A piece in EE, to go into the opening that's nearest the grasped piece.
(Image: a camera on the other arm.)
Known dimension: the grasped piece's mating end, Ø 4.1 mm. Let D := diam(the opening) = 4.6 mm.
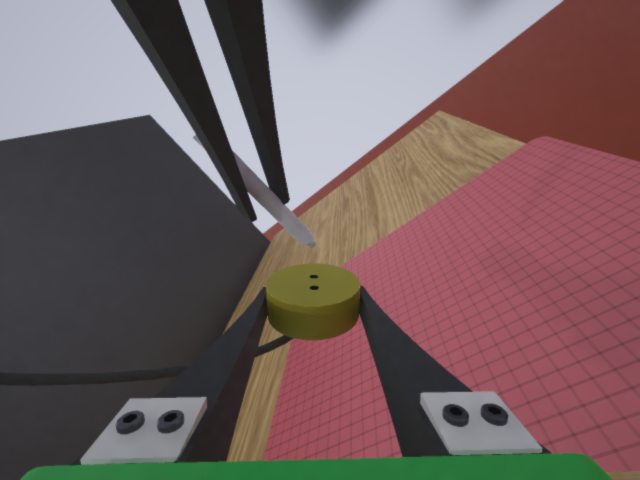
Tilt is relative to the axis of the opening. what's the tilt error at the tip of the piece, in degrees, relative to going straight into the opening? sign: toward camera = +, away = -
-17.5°
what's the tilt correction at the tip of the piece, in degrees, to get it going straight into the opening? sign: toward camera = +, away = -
+17.5°
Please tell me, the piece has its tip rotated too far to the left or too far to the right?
Too far to the right.
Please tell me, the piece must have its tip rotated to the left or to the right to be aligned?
To the left.
